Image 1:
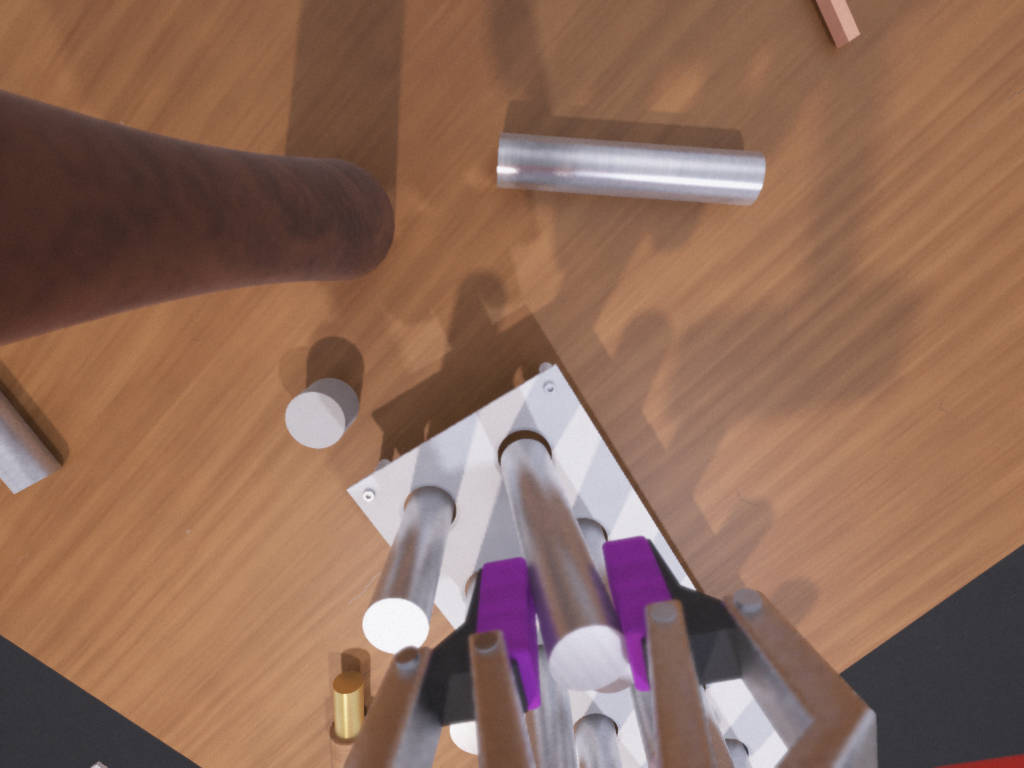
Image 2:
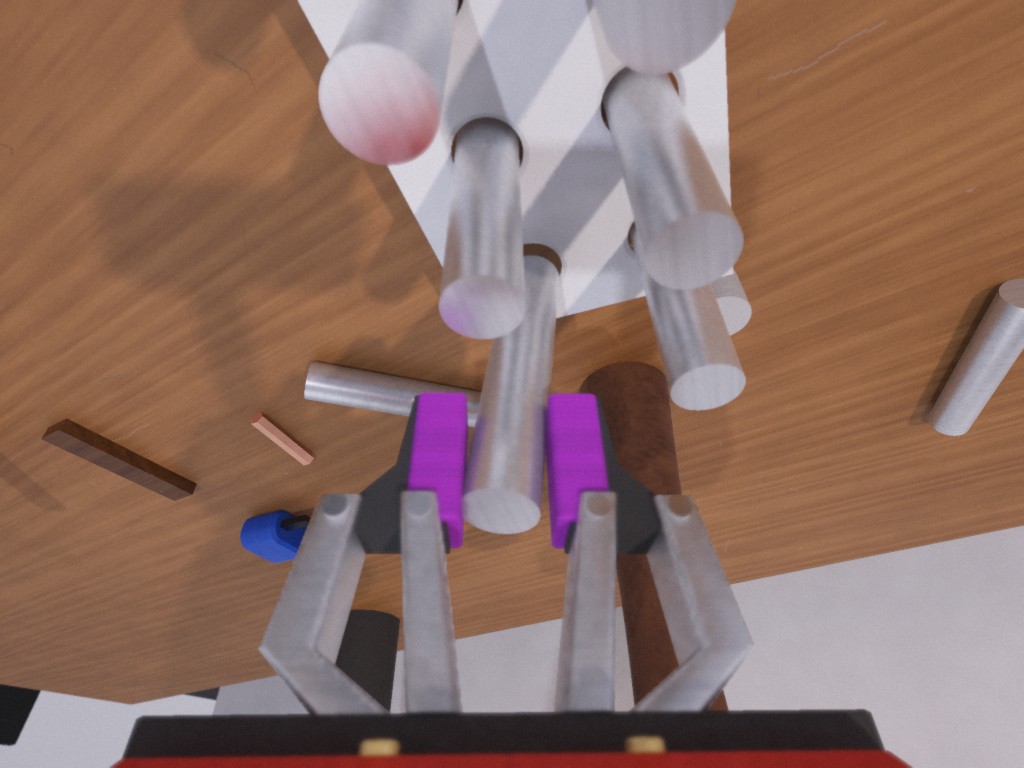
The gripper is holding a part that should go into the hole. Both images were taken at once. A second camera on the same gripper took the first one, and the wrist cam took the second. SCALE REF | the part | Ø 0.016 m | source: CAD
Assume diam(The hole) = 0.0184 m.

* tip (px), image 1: (525,461)
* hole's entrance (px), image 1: (524,456)
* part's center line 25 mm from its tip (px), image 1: (538,502)
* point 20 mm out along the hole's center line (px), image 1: (525,483)
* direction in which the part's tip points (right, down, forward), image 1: [-0.13, -0.34, 0.93]
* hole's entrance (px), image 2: (532,270)
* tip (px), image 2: (532,278)
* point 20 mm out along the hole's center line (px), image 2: (534,316)
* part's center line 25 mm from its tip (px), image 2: (524,331)
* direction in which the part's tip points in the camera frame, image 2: [0.11, -0.70, 0.71]
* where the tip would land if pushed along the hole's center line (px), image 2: (531,270)
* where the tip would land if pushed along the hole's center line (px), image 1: (524,456)
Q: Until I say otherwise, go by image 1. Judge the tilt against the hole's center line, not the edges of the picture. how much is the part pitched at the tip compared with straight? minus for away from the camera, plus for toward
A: +4°
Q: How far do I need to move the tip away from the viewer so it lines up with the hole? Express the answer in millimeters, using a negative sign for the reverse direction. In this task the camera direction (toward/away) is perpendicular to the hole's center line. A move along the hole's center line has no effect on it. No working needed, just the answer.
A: 0.1
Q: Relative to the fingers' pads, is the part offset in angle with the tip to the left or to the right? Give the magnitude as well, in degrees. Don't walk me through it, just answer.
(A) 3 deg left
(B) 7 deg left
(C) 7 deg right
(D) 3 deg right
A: B
